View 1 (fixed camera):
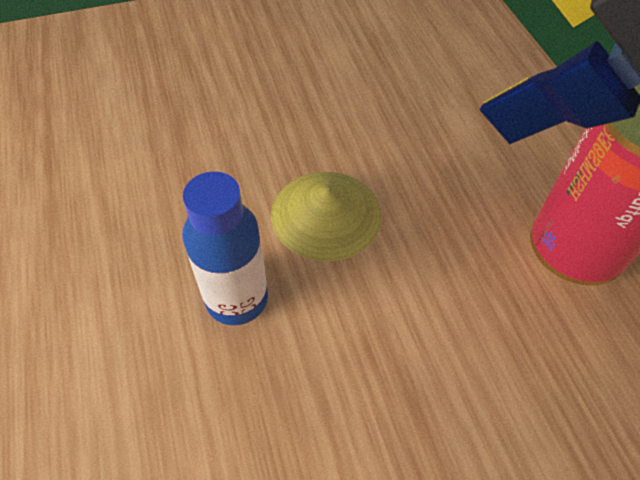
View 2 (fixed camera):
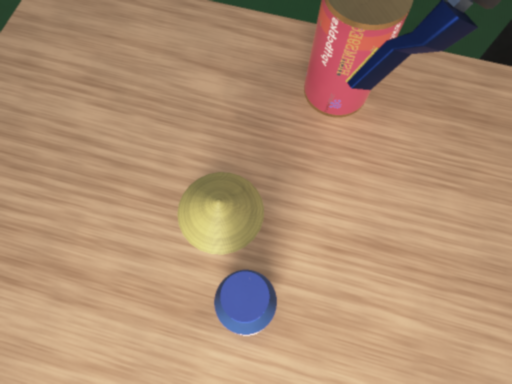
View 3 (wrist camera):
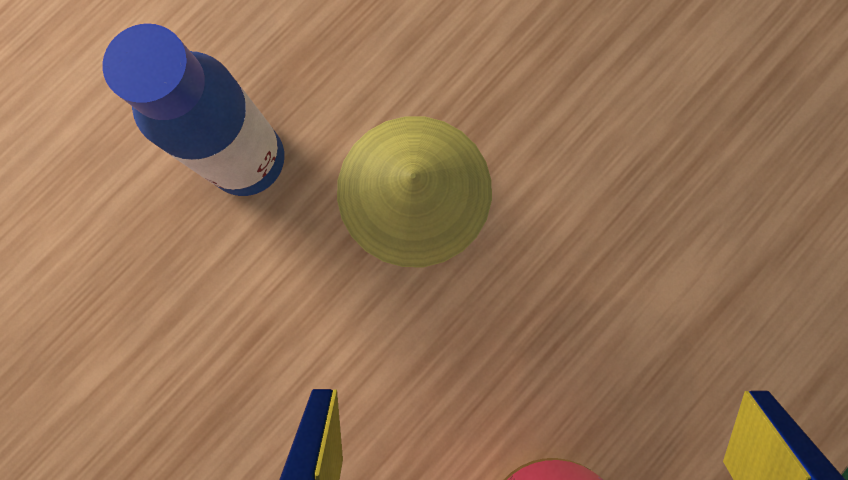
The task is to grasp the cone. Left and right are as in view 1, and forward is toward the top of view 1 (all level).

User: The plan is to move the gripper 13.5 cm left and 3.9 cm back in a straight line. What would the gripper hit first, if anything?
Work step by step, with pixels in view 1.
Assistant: Path of the gripper's tip: [532, 61] to [245, 116]
Height above the table: 15.0 cm to 15.0 cm
Nothing is in the way.
Answer: Nothing
